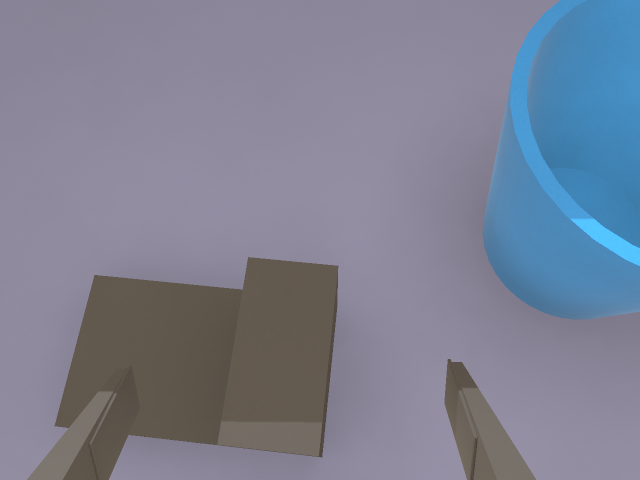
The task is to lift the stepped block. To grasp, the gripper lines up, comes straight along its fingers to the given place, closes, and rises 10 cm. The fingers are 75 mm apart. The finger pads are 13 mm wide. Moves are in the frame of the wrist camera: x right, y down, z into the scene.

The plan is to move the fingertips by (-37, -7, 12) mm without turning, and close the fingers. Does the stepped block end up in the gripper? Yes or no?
No

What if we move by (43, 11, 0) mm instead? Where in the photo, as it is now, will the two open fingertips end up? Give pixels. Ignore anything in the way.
(314, 430) and (625, 425)

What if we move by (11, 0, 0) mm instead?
(182, 387) and (492, 381)

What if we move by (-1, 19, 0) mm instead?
(130, 463) and (440, 458)
